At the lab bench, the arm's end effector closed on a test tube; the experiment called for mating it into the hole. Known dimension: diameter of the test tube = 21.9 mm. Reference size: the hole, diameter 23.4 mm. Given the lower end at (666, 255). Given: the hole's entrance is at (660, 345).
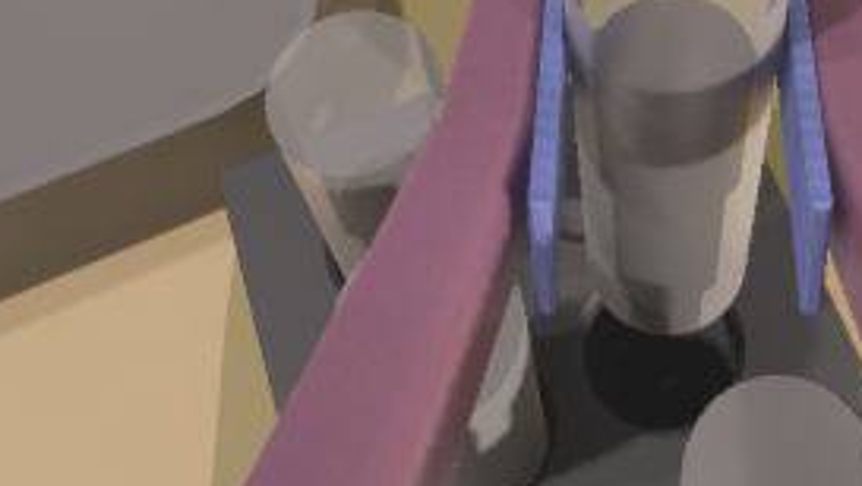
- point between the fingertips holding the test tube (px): (674, 17)
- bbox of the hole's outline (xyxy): [583, 266, 737, 429]
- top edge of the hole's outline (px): (660, 266)
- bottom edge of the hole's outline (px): (660, 429)
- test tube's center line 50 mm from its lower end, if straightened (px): (678, 118)
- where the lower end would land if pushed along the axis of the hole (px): (661, 308)
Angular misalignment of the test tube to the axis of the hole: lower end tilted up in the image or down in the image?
down
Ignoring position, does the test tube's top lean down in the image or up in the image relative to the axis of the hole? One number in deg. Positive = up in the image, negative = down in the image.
2
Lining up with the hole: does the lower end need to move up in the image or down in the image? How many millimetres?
down, 5.4 mm
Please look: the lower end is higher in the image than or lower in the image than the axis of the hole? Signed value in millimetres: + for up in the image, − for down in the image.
5.4
